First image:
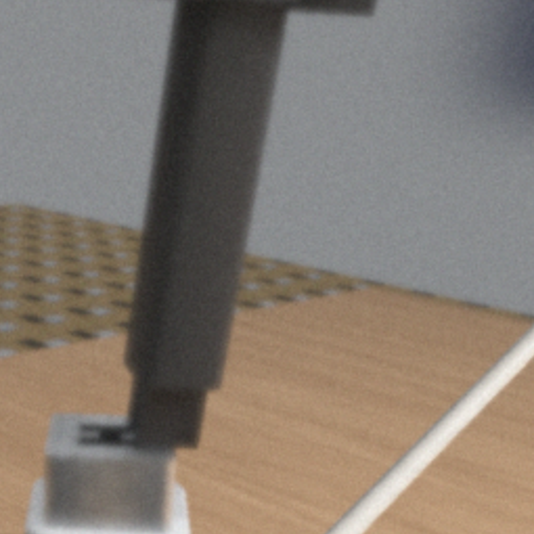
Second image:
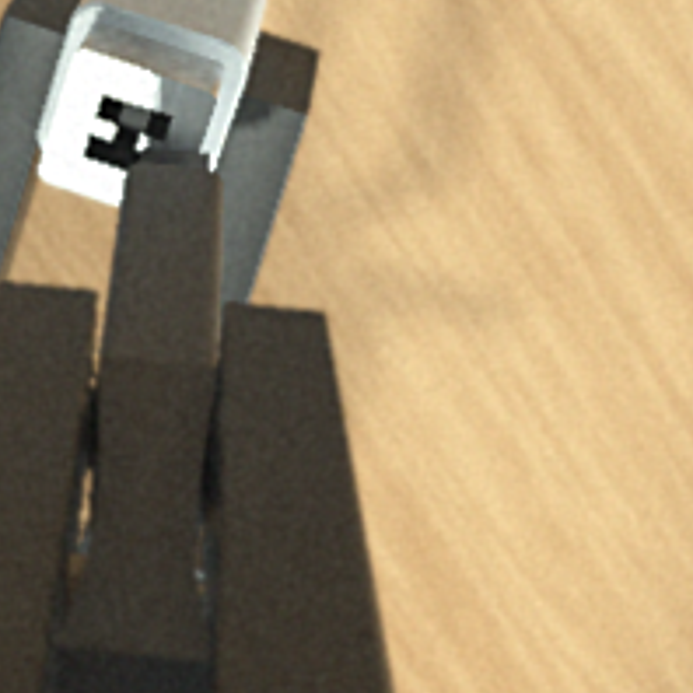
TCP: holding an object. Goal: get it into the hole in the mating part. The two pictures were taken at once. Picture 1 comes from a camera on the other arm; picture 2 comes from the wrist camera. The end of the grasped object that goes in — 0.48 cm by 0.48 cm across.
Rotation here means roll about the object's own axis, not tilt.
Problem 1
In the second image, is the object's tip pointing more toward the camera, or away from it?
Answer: Away
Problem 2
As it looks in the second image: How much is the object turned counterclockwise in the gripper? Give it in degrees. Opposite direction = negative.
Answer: 0
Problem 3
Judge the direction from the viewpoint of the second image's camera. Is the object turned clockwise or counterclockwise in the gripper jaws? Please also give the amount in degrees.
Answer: 0°
